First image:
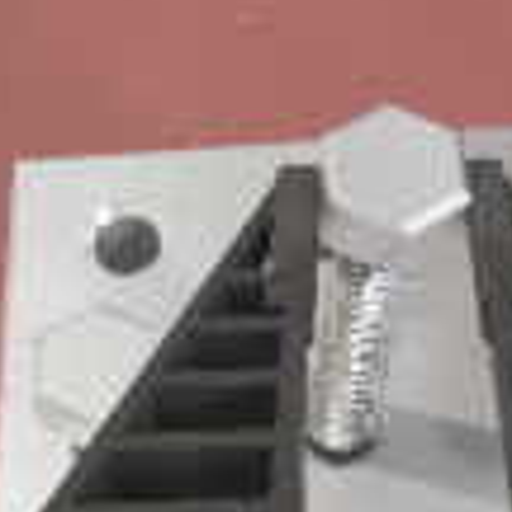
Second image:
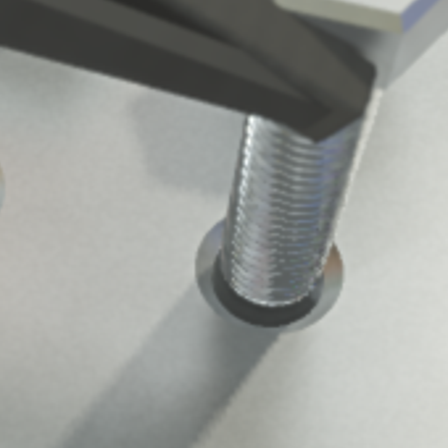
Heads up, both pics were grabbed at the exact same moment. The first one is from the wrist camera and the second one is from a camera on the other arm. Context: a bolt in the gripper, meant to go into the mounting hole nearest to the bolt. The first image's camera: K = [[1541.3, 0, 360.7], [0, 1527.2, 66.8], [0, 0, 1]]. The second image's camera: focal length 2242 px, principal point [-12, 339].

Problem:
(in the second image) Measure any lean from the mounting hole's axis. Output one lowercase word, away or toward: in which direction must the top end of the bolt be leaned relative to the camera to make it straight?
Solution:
away
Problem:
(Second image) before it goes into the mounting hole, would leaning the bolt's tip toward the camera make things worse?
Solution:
no
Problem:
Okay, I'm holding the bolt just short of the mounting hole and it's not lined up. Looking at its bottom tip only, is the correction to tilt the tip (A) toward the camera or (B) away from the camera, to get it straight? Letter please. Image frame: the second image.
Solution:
A
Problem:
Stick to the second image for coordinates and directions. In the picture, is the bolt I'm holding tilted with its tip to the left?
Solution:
Yes
